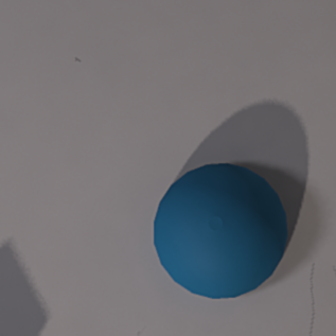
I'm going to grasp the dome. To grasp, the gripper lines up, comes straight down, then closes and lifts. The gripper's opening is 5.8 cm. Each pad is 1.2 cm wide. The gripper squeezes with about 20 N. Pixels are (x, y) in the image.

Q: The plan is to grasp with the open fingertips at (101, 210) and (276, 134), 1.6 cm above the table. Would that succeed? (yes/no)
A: no
